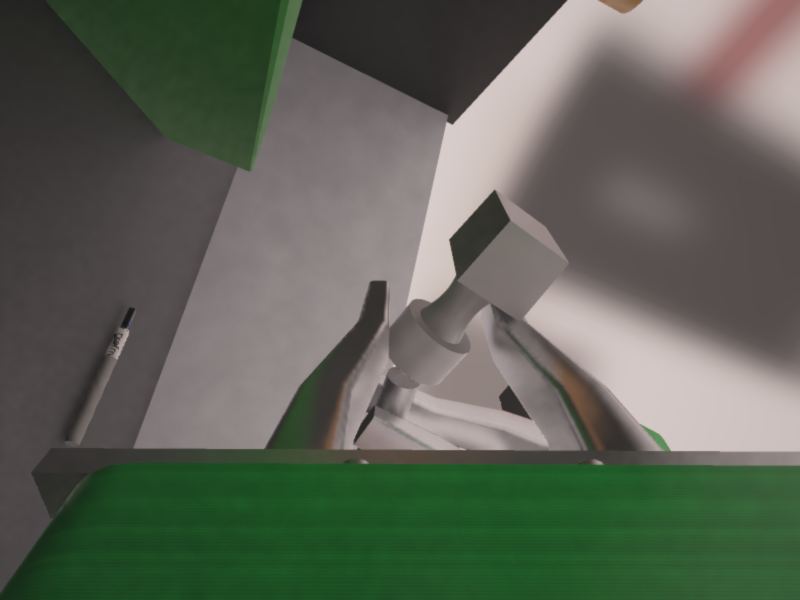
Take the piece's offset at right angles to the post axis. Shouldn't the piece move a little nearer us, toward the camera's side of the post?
No
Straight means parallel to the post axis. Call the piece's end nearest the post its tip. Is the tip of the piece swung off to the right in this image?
No.
